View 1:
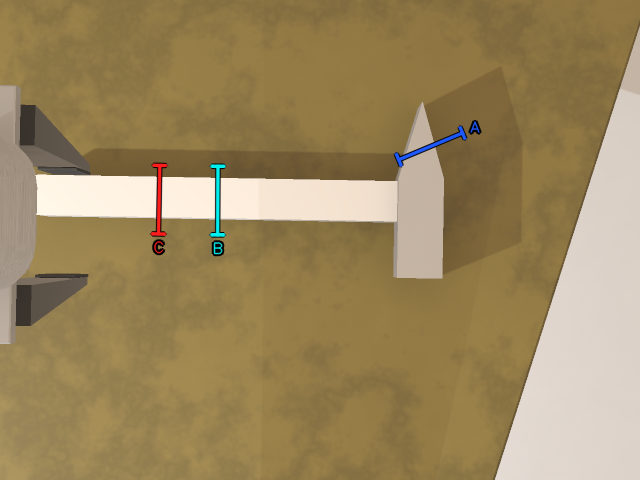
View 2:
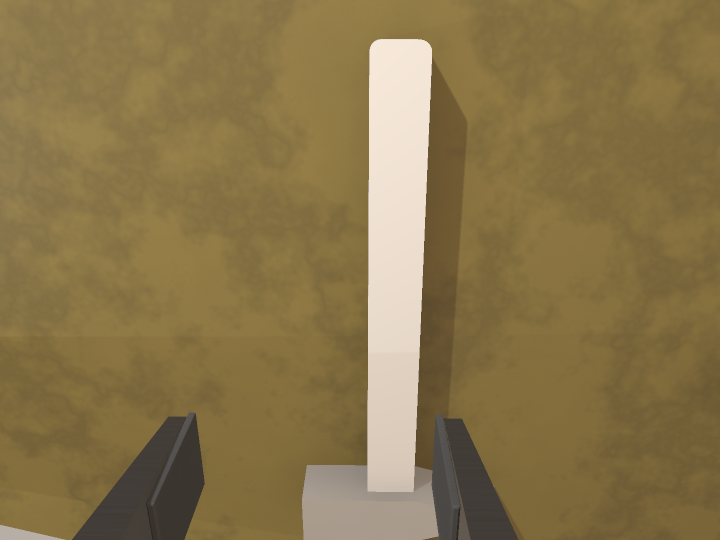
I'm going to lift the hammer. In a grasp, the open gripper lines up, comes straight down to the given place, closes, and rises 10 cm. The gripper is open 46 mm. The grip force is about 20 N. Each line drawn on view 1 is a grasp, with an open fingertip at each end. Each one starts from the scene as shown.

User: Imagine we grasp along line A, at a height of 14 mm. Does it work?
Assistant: No.

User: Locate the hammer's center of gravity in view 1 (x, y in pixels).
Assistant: (393, 207)

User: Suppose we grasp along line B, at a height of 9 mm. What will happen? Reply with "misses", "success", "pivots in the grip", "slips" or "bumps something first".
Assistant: pivots in the grip
